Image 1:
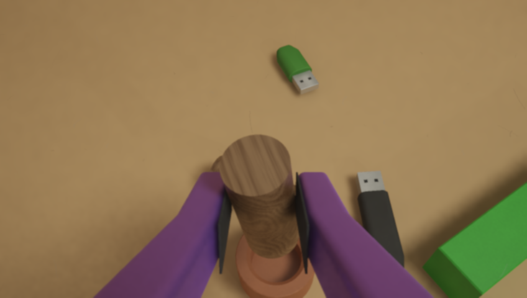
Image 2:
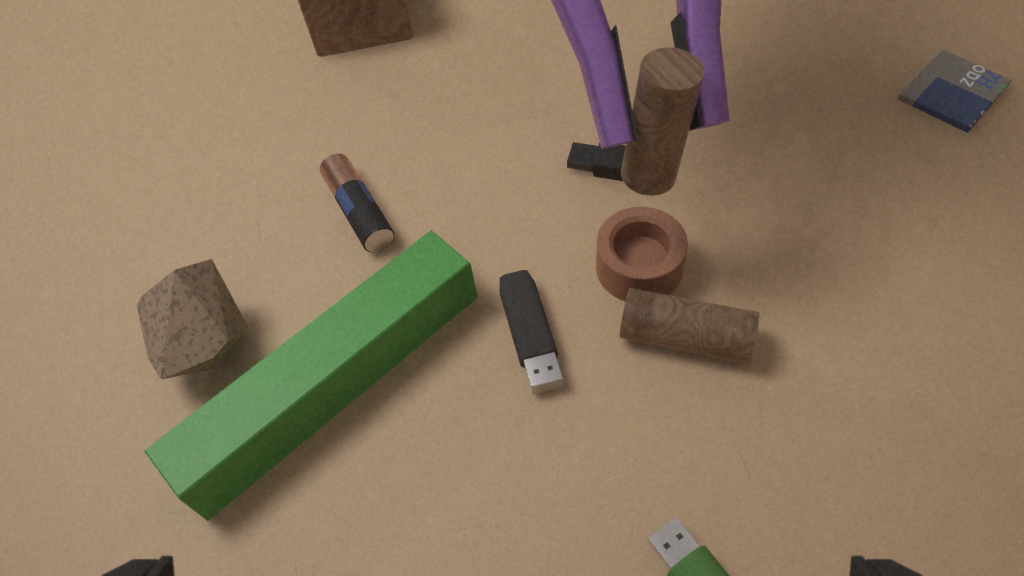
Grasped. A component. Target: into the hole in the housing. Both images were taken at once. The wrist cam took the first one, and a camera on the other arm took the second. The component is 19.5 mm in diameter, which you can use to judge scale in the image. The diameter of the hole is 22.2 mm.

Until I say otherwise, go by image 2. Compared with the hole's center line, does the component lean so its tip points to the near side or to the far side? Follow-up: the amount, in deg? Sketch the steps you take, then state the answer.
If it were straight, the component would be seen about 41° from end-on
It's seen about 44° from end-on
Its tail end leans 44 - 41 = 3° to the far side, so its tip points to the near side
So: Near side, 3°
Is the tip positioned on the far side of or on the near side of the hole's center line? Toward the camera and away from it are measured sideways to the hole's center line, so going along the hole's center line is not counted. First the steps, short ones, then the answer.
Image 2: tip at [648, 175], hole at [641, 241]
Image 1: tip at [272, 232], hole at [276, 255]
Let g be the gap along the axis, d the offset away from image 2's camera, and s the offset to the right in image 2
s ≈ -0.1 mm
In image 2 it looks 23.6 mm out along the axis: 0.6 g + 0.8 d = 23.6
In image 1 it looks 8.1 mm out along the axis: 0.34 g - 0.88 d + 0.31 s = 8.1
Solving: g = 34.1 mm, d = 3.9 mm
So: Far side
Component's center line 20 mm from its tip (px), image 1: [266, 208]
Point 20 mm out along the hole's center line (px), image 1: [275, 237]
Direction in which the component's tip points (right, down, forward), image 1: [0.12, 0.55, 0.83]
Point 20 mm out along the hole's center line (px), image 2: [645, 208]
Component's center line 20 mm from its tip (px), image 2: [657, 134]
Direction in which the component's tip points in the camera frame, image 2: [-0.01, 0.57, 0.82]
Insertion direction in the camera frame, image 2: [0.07, 0.55, 0.83]
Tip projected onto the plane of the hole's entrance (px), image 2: [642, 232]
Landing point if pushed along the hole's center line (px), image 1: [273, 264]
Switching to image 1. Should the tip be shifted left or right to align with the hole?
Right
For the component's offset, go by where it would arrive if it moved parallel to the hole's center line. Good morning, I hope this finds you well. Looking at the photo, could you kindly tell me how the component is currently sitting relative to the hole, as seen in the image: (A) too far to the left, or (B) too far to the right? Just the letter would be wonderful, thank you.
A
